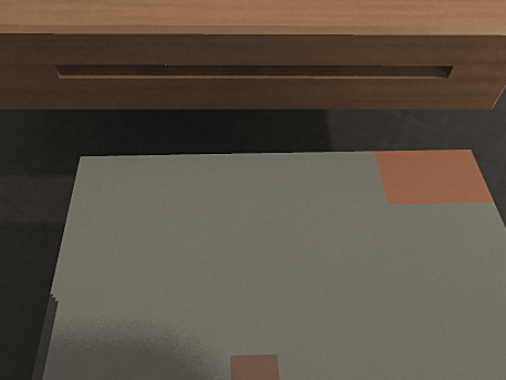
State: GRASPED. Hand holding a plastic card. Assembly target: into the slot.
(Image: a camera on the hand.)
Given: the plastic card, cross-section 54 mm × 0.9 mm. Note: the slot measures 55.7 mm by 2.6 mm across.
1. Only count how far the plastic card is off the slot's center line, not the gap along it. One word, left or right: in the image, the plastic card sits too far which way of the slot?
right
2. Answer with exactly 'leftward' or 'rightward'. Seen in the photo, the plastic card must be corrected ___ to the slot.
leftward
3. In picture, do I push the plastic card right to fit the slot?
No
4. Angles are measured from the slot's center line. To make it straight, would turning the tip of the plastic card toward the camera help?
Yes
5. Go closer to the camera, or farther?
Closer.
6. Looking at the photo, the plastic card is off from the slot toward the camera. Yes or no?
No
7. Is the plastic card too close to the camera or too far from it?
Too far
